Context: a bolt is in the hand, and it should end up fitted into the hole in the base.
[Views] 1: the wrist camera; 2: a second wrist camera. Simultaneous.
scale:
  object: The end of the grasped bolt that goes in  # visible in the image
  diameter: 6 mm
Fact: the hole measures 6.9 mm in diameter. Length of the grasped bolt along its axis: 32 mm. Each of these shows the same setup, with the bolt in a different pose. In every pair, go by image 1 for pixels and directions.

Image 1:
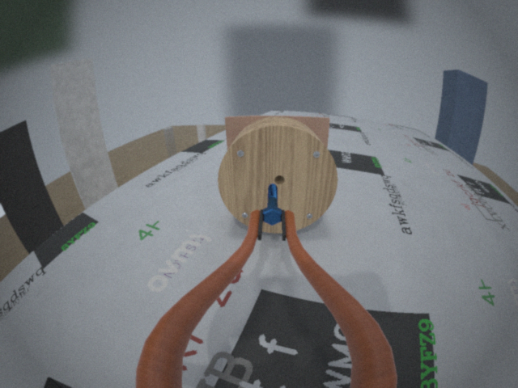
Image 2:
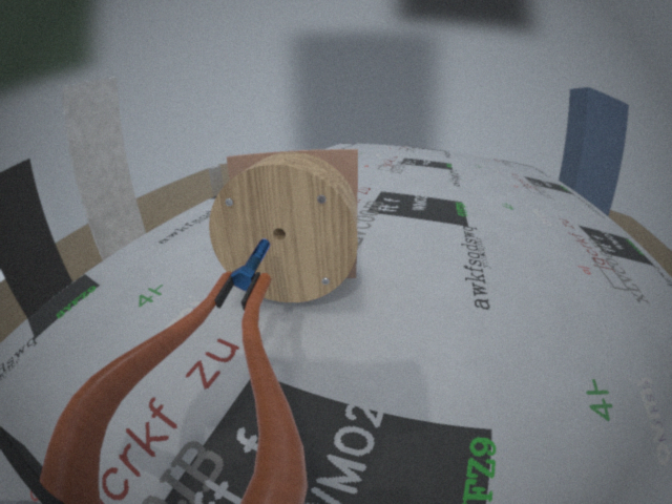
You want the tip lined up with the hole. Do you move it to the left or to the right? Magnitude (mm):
4.6 mm right
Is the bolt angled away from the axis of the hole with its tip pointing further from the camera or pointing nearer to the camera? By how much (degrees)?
0°

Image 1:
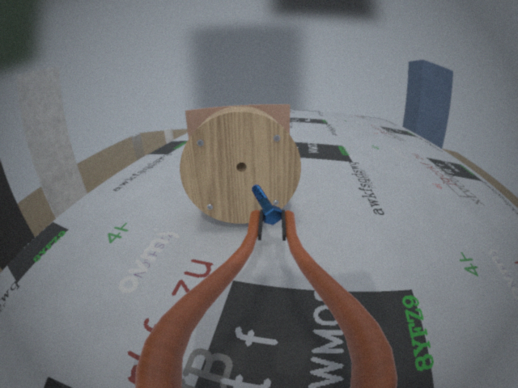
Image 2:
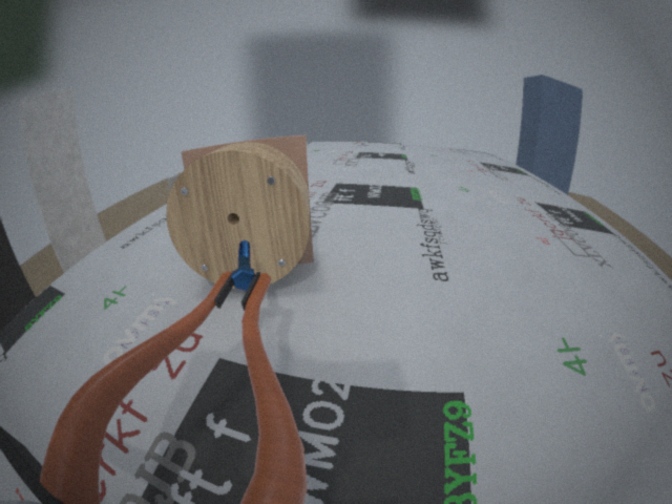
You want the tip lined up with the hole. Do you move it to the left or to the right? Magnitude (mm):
7.7 mm left
